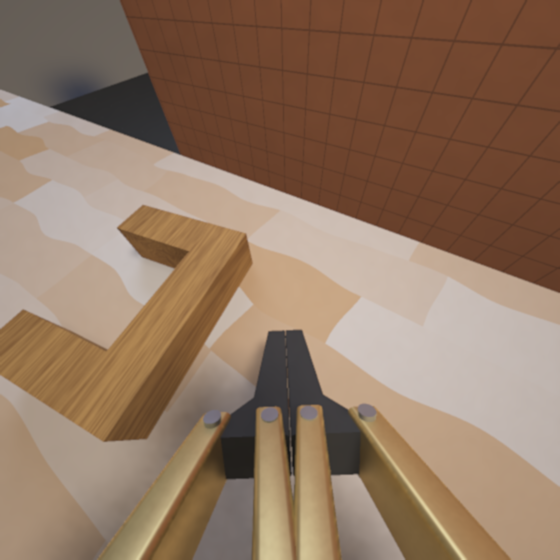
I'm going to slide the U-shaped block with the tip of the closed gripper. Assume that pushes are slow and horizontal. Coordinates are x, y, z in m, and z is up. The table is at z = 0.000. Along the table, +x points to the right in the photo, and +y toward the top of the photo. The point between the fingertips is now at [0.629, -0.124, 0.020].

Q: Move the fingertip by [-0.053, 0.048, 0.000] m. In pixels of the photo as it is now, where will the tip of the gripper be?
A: [203, 270]

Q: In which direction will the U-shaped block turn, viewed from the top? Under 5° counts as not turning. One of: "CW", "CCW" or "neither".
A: CCW

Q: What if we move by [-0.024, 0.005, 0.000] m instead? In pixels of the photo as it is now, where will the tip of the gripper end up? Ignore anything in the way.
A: [241, 333]

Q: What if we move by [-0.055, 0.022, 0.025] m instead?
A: [173, 283]

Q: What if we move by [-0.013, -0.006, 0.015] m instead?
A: [256, 344]

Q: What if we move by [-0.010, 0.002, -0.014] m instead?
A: [269, 346]

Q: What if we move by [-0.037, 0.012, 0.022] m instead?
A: [206, 302]
